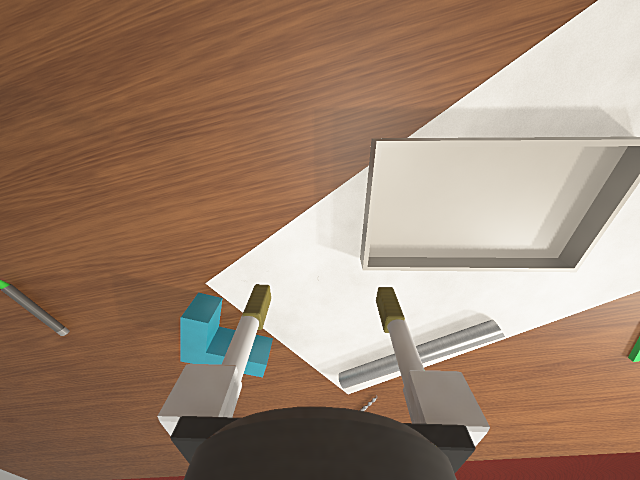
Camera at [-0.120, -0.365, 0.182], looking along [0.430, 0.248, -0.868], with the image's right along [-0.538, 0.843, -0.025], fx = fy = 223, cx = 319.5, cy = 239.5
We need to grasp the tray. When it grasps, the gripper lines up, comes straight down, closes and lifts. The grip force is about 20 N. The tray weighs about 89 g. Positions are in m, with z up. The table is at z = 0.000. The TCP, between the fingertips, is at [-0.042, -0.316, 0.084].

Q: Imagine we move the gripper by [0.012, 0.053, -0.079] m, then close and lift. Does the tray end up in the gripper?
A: No.

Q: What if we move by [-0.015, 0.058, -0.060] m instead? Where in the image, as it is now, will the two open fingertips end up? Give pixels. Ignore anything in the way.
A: [354, 260] and [427, 261]

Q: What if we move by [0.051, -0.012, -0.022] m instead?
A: [233, 306] and [314, 308]

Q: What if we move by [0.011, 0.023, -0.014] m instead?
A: [297, 302] and [388, 304]

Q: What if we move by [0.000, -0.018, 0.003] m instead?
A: [241, 282] and [352, 284]

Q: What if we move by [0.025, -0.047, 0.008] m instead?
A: [172, 294] and [283, 296]

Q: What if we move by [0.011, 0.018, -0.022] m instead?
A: [292, 289] and [379, 291]

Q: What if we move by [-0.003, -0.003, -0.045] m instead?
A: [281, 245] and [363, 246]

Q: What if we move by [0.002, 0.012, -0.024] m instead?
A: [292, 276] and [381, 278]
